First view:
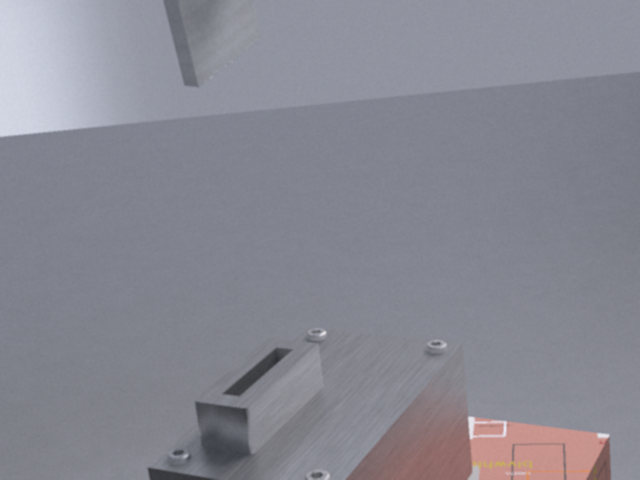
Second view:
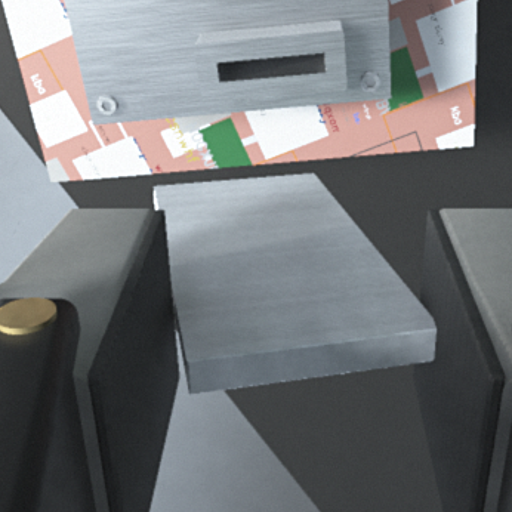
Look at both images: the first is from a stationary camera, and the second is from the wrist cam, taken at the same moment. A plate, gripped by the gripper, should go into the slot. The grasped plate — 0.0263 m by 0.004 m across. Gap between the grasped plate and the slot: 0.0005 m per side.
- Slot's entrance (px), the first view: [258, 370]
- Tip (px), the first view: [224, 61]
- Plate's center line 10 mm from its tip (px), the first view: [215, 21]
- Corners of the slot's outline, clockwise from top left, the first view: [221, 394], [276, 347], [293, 349], [239, 396]
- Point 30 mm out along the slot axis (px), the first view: [242, 257]
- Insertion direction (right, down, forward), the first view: [0.11, 0.94, 0.32]
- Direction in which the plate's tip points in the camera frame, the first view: [0.17, 0.83, 0.53]
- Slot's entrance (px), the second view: [271, 67]
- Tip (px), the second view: [235, 191]
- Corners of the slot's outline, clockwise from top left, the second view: [216, 62], [324, 52], [326, 72], [219, 82]
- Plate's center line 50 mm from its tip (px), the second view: [310, 344]
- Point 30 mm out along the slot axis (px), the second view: [267, 103]
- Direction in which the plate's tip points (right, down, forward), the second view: [-0.23, -0.41, 0.88]
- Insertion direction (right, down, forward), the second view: [0.00, -0.48, 0.88]
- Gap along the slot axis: 76.7 mm
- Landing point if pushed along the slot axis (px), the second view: [256, 69]
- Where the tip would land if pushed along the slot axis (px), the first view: [265, 364]

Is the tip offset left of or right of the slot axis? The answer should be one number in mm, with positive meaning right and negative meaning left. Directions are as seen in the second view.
-3.7

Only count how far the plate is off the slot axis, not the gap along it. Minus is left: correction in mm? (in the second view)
3.7 mm

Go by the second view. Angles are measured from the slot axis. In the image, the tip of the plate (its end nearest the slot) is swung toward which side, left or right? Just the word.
left

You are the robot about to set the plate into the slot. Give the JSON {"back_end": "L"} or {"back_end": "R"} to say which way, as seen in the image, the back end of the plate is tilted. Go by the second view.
{"back_end": "R"}

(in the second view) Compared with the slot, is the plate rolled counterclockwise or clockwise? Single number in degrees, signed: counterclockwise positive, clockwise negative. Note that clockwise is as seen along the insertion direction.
-5.2

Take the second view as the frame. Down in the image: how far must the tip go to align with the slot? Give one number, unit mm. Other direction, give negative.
-0.5

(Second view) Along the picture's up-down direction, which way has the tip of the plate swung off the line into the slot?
Downward

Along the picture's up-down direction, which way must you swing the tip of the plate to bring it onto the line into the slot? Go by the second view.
Upward
